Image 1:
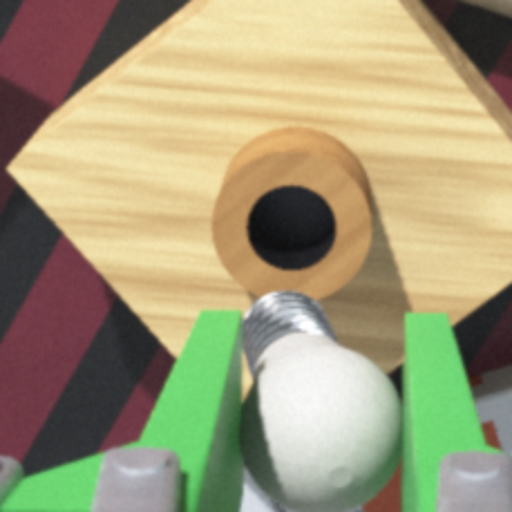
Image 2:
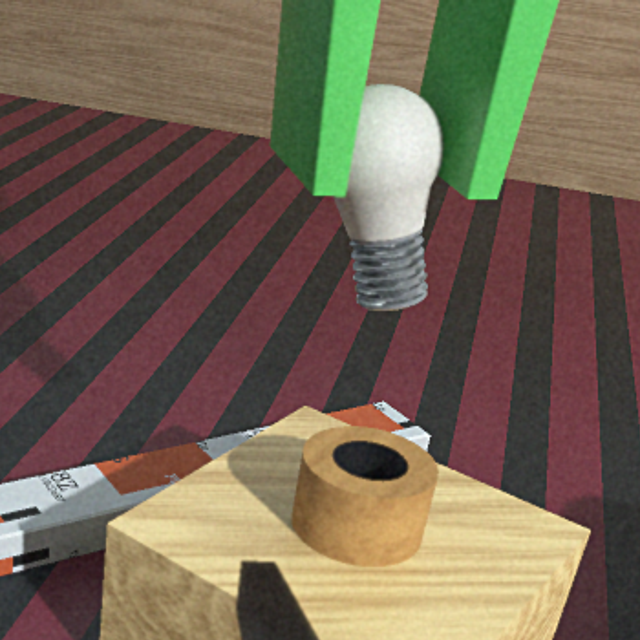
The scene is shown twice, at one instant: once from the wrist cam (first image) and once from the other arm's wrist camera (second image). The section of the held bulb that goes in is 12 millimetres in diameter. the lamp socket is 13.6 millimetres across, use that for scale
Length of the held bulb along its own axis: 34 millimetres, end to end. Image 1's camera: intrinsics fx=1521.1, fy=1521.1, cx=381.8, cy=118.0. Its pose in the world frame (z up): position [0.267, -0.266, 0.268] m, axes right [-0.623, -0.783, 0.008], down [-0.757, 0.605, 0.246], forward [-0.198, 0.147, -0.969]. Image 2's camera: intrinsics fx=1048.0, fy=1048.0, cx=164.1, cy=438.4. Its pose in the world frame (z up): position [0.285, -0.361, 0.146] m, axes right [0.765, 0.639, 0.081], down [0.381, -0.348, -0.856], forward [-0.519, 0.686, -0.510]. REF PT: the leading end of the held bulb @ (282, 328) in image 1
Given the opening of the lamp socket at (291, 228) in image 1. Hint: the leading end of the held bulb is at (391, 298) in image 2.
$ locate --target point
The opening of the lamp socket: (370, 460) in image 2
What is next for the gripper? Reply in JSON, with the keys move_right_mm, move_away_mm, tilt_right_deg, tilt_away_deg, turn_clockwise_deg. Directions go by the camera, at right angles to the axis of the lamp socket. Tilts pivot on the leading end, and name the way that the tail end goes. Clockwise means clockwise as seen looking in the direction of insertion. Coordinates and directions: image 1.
{"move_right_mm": -0.9, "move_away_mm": -4.0, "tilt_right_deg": -15, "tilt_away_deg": -5, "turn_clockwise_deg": 0}
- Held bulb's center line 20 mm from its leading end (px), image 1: (313, 408)
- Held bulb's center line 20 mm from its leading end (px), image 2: (381, 180)
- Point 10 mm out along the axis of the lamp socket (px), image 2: (380, 411)
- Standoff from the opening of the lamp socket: 0.0293 m
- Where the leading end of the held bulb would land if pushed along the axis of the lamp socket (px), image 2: (360, 448)
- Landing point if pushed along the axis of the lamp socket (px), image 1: (293, 254)
